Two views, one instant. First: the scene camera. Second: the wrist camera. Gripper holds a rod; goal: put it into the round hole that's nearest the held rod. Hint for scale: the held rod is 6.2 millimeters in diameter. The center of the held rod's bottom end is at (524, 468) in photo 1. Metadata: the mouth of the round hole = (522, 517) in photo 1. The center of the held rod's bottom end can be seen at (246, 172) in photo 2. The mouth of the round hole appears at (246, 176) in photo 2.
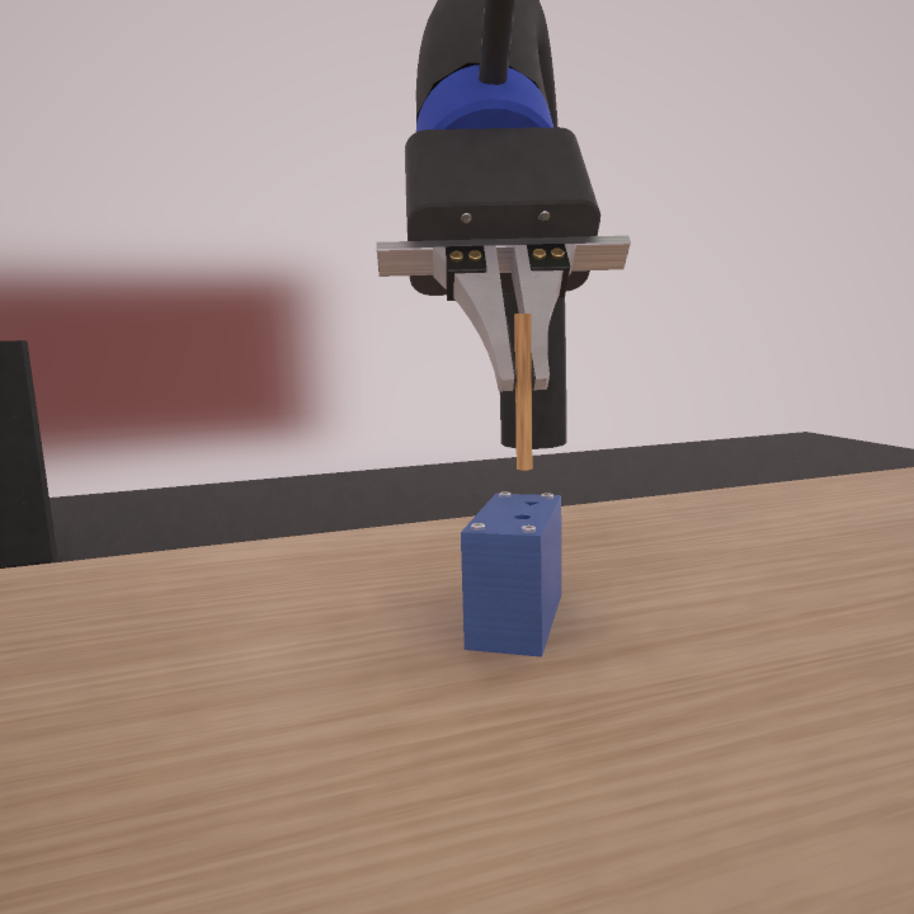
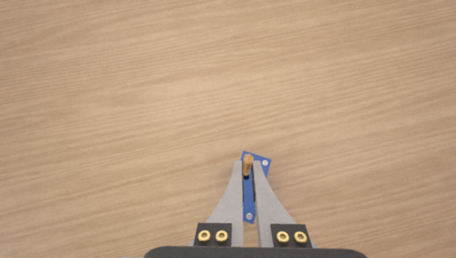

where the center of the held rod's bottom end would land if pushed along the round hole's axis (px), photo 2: (245, 175)
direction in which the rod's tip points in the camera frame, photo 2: [0.02, 0.35, 0.94]

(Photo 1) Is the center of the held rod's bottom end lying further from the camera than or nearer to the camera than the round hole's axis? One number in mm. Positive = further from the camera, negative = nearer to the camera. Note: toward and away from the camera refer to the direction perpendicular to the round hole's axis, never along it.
-1.4
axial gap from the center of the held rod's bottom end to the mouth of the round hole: 20.1 mm
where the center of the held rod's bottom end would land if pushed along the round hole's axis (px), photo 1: (525, 518)
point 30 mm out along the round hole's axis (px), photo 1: (521, 443)
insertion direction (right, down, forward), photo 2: [0.02, 0.35, 0.94]
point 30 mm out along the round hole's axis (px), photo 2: (247, 172)
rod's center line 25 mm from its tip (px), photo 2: (246, 167)
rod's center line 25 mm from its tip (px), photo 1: (523, 405)
